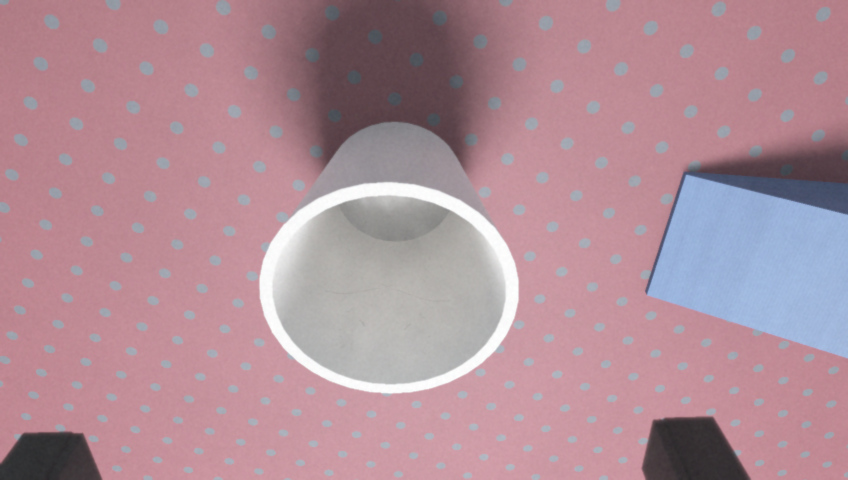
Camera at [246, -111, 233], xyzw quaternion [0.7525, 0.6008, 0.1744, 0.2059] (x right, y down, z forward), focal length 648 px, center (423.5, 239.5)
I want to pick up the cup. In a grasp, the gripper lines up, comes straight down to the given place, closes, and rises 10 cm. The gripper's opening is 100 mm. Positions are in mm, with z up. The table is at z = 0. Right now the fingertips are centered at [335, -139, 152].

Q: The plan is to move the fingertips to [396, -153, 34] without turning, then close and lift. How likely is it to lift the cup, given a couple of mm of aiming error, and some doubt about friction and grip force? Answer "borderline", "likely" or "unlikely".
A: unlikely

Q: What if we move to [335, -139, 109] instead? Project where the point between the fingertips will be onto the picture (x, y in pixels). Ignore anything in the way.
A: [380, 307]

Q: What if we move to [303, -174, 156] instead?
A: [100, 368]
